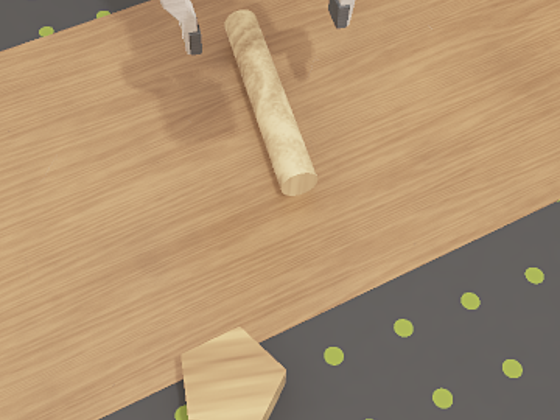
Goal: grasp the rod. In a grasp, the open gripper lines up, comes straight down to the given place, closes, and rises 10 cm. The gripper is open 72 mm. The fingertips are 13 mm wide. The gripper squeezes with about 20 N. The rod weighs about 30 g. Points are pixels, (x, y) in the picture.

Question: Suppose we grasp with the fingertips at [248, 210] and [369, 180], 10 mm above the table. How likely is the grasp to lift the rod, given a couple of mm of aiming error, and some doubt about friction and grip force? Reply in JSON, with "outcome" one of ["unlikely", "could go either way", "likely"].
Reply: {"outcome": "could go either way"}
